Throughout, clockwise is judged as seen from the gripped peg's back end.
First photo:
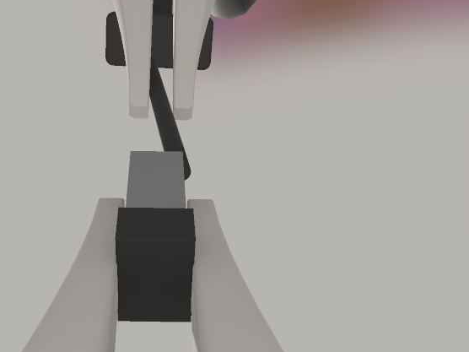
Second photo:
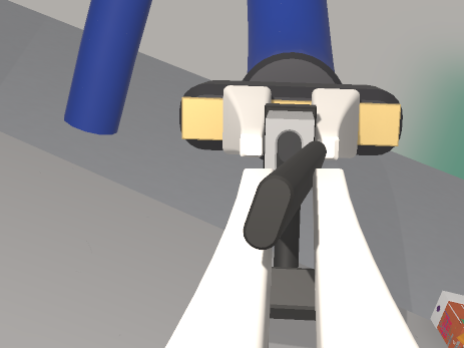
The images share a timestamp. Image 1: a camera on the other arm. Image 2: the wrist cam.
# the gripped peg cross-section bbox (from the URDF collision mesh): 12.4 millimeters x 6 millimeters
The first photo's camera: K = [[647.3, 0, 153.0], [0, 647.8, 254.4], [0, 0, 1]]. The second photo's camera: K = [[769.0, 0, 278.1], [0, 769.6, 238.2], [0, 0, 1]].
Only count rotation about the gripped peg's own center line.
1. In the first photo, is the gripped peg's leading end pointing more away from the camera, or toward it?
toward
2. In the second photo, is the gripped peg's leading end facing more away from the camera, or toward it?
away
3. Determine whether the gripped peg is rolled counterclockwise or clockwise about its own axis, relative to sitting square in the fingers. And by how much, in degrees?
clockwise, 19.5°
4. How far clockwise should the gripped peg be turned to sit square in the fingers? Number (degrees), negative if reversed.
-19.5
